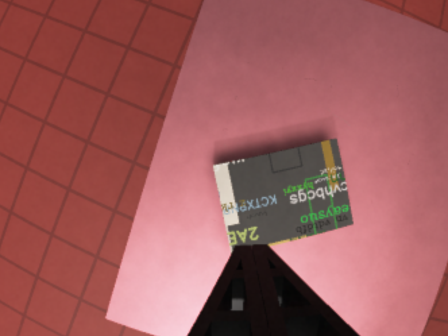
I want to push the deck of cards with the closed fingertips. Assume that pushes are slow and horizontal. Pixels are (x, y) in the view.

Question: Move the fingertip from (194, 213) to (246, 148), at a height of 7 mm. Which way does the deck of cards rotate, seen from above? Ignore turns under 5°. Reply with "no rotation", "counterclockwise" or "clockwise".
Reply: clockwise

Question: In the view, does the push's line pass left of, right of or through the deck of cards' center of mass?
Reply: Left of it

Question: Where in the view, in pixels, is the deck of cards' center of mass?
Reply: (283, 195)

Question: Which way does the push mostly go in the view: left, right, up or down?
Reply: up
